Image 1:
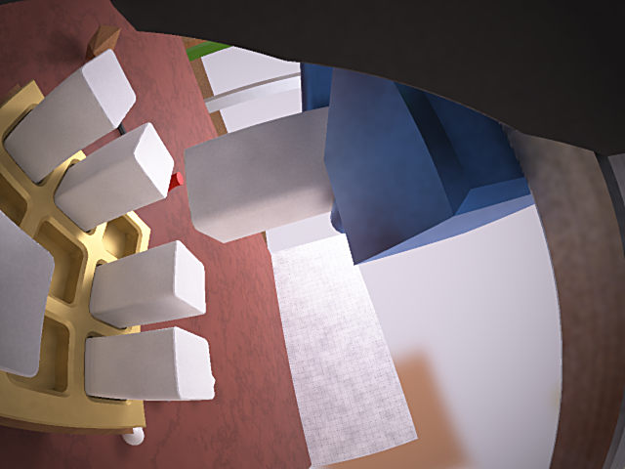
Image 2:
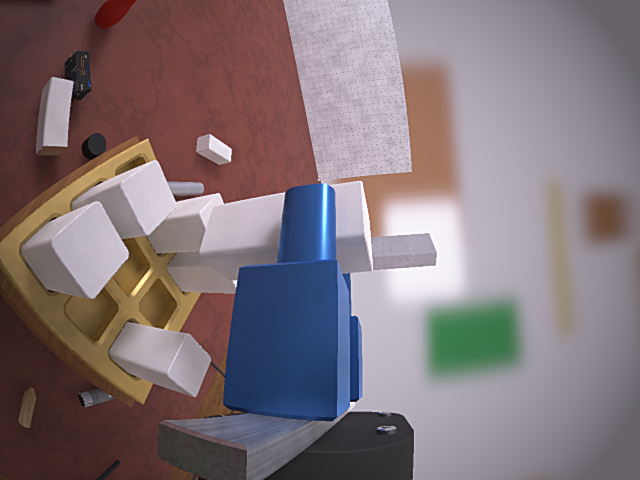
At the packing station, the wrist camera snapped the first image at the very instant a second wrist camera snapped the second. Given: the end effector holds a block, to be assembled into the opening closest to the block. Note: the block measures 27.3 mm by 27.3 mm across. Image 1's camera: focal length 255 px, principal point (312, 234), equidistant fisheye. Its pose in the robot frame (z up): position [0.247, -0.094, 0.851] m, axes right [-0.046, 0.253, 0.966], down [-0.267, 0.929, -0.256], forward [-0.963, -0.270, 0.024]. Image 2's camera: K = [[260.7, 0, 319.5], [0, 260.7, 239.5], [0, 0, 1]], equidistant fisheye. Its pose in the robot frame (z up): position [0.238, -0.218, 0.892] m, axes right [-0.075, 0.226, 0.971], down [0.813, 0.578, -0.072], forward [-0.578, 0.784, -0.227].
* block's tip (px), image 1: (203, 199)
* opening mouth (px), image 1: (58, 261)
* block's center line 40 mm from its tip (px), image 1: (318, 164)
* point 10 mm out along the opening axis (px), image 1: (69, 256)
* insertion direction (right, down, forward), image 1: [-0.97, 0.26, -0.02]
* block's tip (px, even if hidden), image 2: (221, 244)
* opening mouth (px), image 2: (130, 263)
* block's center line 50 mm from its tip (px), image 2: (326, 231)
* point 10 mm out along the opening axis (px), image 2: (139, 263)
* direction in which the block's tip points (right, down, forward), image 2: [-0.97, 0.10, 0.24]
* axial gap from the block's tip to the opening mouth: 77.4 mm
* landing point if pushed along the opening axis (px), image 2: (128, 251)
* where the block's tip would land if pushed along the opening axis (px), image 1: (67, 252)

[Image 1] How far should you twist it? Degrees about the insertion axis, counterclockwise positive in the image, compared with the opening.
-23

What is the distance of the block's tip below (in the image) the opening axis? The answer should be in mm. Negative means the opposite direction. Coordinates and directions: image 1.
-2.2

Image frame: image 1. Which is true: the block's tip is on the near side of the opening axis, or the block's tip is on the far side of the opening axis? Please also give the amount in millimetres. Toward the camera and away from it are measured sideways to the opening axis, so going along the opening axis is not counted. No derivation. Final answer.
far side, 7.6 mm

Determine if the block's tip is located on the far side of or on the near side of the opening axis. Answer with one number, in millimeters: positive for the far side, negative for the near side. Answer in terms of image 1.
7.6
